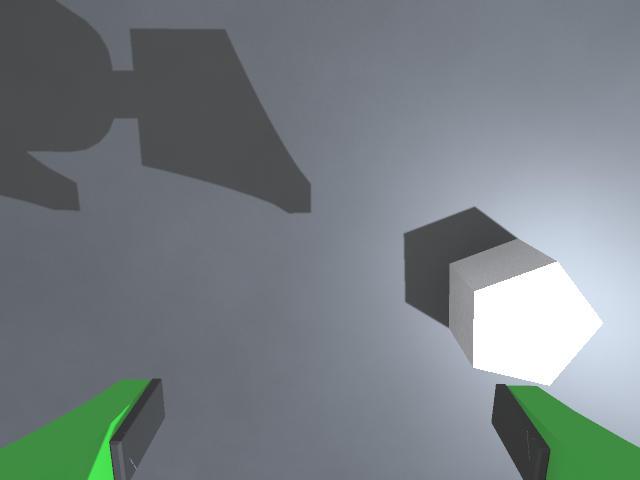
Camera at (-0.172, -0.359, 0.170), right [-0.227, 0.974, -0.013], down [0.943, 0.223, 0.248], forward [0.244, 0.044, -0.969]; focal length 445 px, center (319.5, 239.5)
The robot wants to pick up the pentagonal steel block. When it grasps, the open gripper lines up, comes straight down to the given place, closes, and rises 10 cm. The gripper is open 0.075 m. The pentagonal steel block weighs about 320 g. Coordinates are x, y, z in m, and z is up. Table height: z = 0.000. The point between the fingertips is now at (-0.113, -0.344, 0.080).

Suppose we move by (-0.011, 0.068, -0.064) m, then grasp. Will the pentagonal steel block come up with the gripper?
Yes

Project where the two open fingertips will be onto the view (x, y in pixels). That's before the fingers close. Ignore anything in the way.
(412, 306) and (616, 309)

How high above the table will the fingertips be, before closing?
0.016 m
